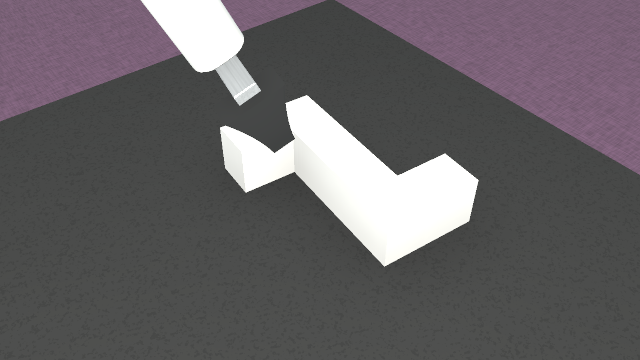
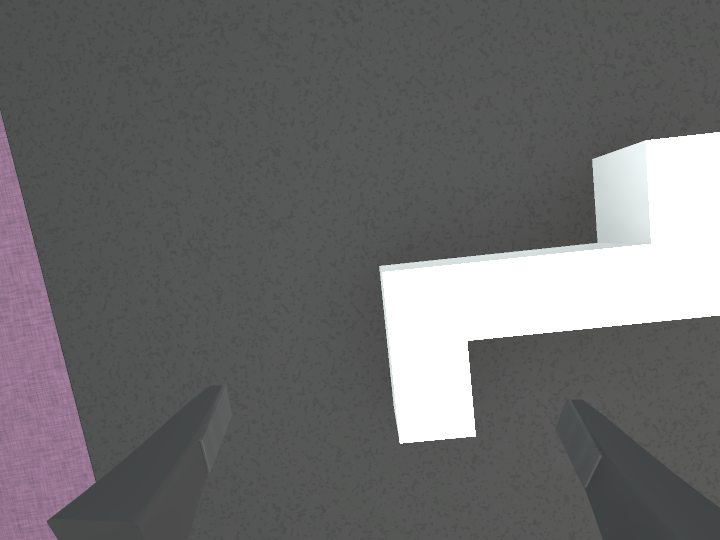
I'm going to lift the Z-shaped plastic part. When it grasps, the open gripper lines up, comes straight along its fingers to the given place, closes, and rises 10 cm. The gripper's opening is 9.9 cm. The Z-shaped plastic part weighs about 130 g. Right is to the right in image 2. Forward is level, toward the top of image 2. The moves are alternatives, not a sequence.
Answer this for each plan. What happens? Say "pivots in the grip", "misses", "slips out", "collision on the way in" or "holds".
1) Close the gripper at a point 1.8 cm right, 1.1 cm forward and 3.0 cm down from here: holds
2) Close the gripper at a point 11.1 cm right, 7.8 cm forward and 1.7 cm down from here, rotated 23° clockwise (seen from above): slips out
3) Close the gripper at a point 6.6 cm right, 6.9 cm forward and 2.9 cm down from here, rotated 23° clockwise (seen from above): collision on the way in
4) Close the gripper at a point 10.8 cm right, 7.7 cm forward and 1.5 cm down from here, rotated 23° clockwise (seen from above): slips out
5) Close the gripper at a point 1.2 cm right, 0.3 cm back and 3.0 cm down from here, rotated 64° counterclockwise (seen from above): collision on the way in
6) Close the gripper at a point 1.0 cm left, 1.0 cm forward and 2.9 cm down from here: holds
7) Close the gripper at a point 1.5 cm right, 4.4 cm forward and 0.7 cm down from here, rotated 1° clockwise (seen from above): misses
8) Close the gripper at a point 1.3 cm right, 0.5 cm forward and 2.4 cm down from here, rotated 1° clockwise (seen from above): holds
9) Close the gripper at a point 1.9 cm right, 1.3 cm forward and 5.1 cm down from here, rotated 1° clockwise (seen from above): collision on the way in
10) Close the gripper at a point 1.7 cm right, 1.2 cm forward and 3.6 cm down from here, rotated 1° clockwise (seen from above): holds
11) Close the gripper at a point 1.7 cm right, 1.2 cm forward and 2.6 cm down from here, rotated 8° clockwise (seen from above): holds
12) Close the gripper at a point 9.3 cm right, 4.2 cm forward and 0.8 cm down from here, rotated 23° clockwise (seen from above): misses
